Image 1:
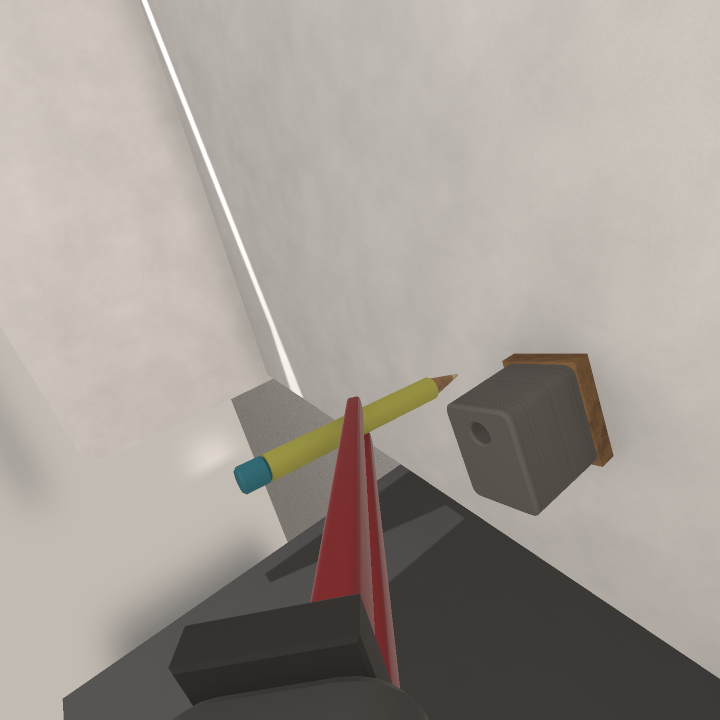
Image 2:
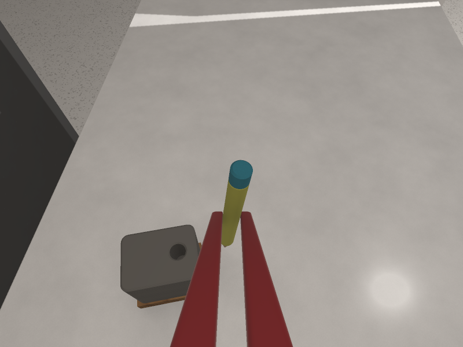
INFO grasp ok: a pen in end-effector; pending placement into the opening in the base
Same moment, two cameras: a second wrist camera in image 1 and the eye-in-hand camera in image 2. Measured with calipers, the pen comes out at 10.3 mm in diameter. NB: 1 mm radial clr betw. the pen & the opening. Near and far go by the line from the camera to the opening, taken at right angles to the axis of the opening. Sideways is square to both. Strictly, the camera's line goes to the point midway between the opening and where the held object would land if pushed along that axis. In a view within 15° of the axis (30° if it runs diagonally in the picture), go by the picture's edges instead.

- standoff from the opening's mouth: 5.7 mm
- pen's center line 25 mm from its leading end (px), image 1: [417, 394]
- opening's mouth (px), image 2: [177, 251]
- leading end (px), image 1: [457, 374]
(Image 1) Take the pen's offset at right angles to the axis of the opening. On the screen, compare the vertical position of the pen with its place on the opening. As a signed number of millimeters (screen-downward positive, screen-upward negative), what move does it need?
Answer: +29.0 mm
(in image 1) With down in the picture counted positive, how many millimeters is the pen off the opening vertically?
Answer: -29.0 mm
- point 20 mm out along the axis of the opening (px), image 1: [451, 454]
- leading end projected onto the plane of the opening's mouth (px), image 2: [224, 249]
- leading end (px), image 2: [224, 246]
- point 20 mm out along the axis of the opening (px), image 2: [173, 242]
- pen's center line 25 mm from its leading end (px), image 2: [227, 234]
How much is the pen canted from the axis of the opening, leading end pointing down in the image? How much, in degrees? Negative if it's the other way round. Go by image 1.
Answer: +4
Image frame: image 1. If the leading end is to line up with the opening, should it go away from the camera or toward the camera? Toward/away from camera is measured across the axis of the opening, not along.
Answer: away
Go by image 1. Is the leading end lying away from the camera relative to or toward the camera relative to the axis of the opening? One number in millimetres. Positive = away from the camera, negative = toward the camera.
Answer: -21.7
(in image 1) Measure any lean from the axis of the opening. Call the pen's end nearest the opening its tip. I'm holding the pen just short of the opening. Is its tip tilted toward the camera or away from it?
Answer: Away from the camera.
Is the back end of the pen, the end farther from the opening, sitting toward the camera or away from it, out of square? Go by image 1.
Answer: Toward the camera
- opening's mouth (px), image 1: [479, 434]
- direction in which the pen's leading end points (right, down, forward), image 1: [0.81, -0.33, 0.49]
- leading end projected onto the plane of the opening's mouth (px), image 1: [465, 369]
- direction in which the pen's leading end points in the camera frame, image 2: [-0.09, 0.53, 0.84]
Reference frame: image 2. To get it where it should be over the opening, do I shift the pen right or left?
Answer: left
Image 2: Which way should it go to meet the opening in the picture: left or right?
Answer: Left
